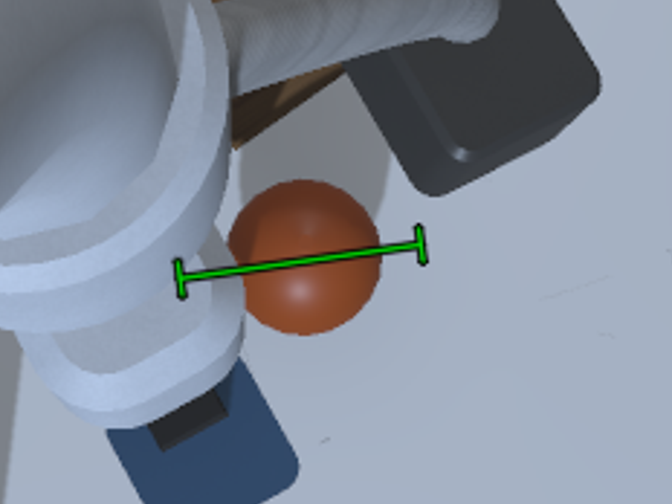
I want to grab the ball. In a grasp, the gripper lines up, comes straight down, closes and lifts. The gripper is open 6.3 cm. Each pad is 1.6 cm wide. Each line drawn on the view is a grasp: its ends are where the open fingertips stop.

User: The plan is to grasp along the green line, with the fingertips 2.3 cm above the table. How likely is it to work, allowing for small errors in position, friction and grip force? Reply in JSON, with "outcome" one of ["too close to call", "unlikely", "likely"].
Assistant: {"outcome": "likely"}
